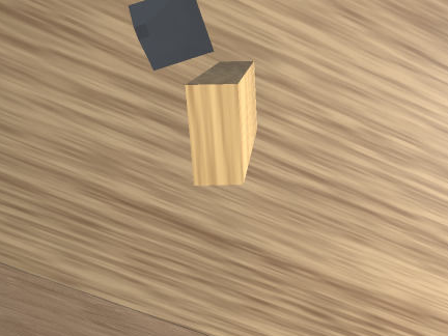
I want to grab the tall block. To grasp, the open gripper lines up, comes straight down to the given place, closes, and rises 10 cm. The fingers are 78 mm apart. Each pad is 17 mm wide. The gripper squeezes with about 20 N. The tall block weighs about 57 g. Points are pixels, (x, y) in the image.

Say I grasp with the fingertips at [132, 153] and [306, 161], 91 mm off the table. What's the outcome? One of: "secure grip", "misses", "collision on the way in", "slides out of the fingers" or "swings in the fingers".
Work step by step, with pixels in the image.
Way in: clear.
The fingers overlap it by 27 mm from their tips.
Width at the pads: 20 mm
Once gripped, the pads press on it head-on.
Weight: about 57 g
Center of mass: [229, 111], 16 mm horizontally from the middle of where it's gripped
The pads can hold that.
Answer: secure grip
